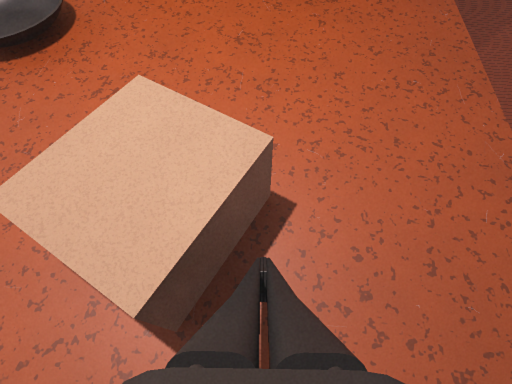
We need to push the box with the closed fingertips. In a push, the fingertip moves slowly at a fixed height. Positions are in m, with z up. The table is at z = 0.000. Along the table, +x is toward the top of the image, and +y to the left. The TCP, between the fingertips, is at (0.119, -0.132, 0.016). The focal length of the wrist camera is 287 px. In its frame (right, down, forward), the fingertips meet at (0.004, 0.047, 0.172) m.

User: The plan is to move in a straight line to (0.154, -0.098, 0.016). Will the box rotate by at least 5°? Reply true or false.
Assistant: true

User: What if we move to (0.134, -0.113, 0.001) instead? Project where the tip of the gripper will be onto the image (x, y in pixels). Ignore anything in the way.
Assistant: (234, 255)

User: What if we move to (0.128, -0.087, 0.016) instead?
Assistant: (191, 256)
